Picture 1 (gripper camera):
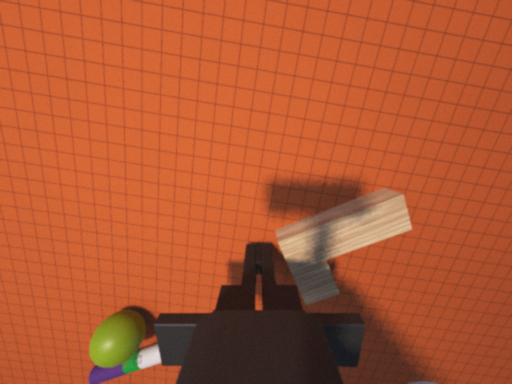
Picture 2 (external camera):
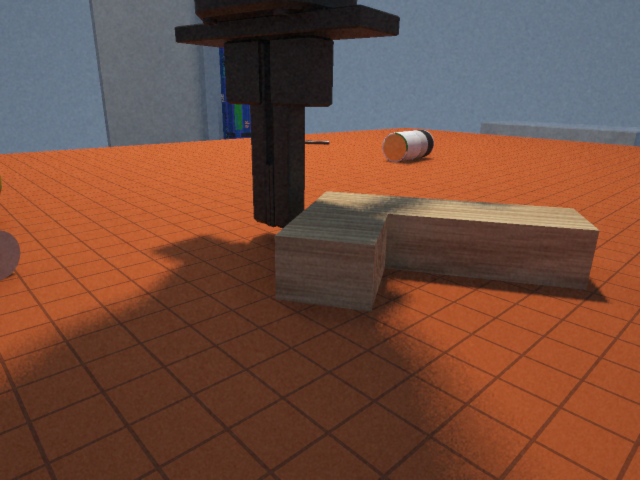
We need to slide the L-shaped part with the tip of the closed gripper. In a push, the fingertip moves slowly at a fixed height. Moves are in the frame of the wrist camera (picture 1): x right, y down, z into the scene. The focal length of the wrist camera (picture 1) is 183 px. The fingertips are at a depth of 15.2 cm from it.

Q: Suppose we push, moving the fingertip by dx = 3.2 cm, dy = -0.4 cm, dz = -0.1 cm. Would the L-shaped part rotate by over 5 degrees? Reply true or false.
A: false

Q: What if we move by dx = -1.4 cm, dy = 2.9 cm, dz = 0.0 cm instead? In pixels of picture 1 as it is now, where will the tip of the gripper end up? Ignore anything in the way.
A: [241, 283]

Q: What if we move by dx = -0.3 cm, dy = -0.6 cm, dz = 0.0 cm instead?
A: [254, 240]
